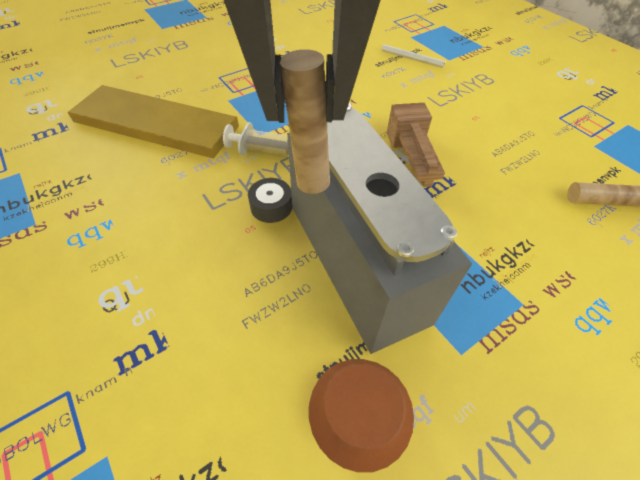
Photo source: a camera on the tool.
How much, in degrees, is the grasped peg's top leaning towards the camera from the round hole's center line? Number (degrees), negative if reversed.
-1
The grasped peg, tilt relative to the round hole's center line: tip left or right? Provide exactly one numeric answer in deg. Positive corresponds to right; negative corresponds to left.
4
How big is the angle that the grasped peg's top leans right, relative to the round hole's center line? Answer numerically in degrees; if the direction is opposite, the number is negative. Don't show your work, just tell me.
-4
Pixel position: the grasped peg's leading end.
(313, 182)
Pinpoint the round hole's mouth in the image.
(382, 184)
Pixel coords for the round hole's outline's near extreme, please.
(382, 196)
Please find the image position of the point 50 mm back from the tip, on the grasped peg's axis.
(303, 81)
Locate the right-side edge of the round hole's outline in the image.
(399, 185)
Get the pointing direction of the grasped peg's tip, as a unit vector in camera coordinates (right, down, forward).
[0.05, 0.62, 0.78]
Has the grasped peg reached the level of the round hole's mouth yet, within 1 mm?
yes
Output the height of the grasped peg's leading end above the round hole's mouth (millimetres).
0.7 mm
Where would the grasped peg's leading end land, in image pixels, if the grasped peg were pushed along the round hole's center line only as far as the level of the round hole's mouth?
(313, 183)
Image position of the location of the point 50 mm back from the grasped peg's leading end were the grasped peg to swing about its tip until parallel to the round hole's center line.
(313, 83)
